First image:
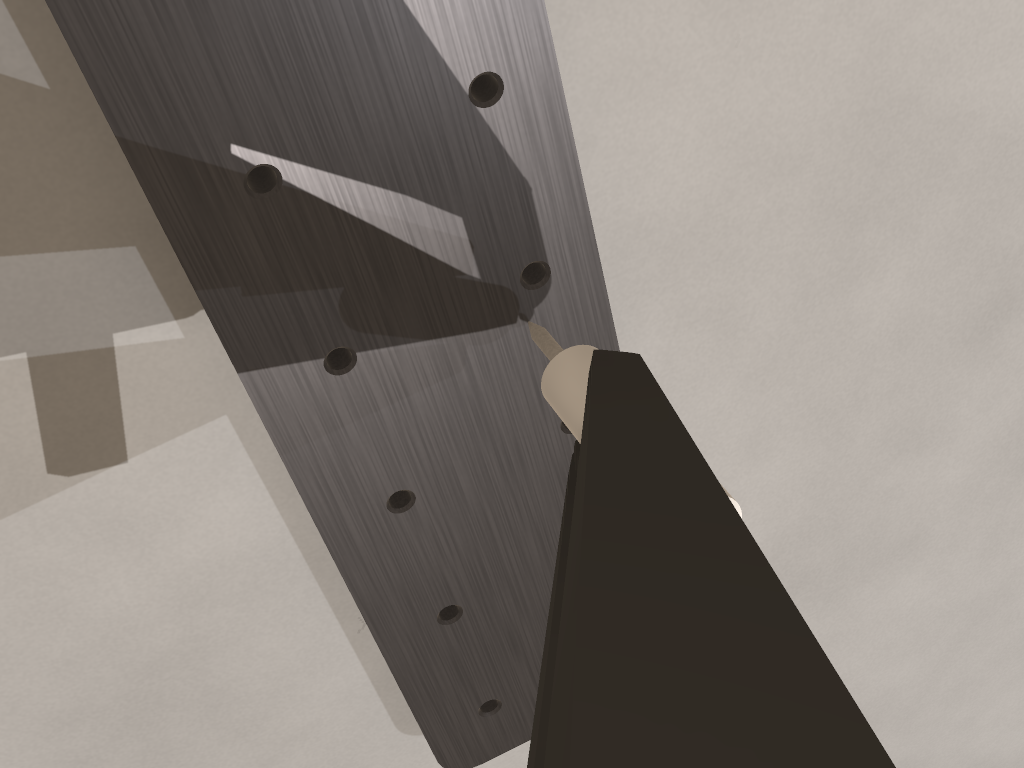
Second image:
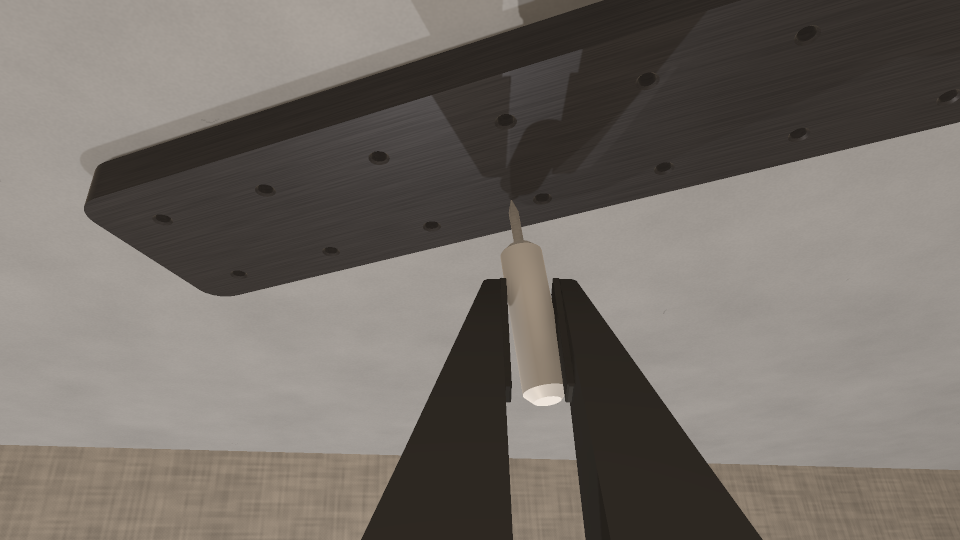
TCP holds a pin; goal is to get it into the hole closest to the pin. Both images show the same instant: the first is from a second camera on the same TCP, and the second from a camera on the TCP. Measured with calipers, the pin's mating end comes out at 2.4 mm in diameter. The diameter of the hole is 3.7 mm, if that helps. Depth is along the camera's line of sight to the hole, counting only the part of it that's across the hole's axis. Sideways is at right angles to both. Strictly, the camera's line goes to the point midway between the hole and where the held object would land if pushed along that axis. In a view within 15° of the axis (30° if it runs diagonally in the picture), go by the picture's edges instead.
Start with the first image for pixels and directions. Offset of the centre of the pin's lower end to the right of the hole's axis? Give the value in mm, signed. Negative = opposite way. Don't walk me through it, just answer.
-4.8
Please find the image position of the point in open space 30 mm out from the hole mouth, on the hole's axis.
(628, 396)
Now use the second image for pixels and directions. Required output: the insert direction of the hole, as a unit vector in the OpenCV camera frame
[-0.05, -0.86, 0.50]
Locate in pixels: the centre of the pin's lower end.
(511, 200)
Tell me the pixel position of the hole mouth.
(542, 199)
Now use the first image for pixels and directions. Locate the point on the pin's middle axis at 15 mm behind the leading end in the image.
(572, 373)
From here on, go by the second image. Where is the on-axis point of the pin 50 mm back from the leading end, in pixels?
(545, 389)
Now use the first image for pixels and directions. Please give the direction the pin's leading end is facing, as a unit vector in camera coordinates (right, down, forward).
[-0.38, -0.51, 0.77]
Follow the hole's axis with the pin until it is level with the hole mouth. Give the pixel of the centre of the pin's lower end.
(528, 321)
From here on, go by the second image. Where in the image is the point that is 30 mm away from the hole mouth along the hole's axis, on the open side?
(555, 305)
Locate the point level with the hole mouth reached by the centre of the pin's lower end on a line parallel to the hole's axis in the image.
(511, 200)
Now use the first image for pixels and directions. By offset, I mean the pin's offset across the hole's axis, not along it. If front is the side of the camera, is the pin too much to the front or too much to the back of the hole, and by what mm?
Too much to the back, 6.2 mm.
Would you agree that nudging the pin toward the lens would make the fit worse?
No
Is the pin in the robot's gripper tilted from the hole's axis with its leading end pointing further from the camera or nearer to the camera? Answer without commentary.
Further
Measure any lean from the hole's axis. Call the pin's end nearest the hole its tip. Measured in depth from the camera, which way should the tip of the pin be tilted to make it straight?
Toward the camera
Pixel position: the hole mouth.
(535, 275)
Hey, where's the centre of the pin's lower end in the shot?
(529, 322)
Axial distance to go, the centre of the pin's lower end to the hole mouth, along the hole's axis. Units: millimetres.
0.2 mm
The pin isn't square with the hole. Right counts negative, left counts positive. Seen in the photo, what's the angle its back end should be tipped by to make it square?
3°
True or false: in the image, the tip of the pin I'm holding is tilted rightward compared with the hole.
False
